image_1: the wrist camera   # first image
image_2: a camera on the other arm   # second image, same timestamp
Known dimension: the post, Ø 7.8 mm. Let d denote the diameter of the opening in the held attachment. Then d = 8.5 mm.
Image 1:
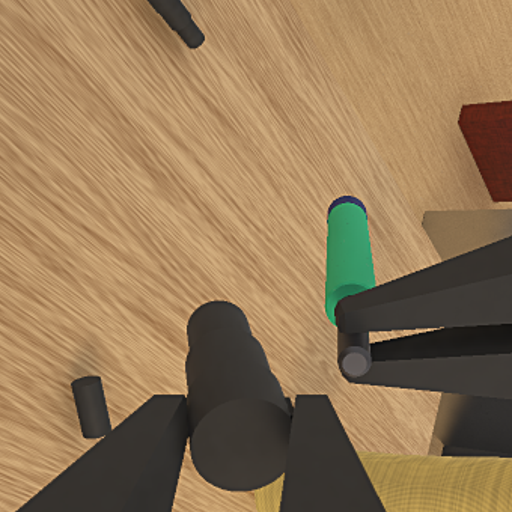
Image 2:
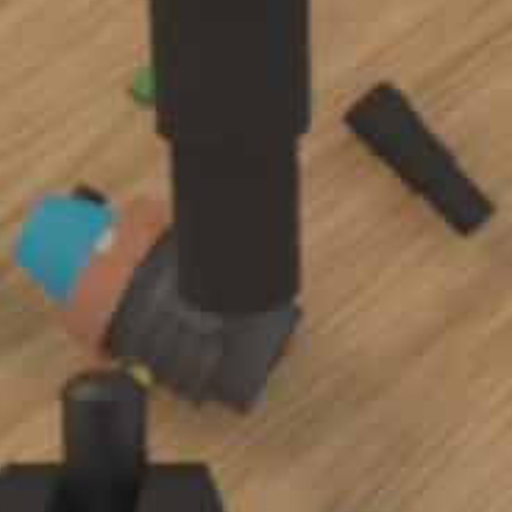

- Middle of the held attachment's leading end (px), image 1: (217, 328)
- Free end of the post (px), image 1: (354, 363)
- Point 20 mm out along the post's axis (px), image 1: (356, 405)
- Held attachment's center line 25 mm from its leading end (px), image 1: (229, 378)
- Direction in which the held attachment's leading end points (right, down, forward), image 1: [-0.20, -0.37, 0.91]
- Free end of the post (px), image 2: (103, 376)
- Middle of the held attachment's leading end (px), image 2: (238, 289)
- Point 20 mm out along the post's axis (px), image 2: (98, 156)
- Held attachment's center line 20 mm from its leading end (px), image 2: (232, 115)
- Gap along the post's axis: 2 mm
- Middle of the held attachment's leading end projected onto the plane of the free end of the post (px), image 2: (239, 303)
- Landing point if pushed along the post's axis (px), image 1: (218, 325)

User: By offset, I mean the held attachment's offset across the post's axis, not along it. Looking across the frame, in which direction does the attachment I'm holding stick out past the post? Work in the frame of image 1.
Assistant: To the left.

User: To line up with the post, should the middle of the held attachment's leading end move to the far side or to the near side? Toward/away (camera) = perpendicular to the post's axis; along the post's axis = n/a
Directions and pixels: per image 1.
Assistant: Far side

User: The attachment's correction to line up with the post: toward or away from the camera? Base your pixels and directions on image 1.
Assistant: Away

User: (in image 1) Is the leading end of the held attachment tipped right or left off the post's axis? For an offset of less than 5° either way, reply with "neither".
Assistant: Left
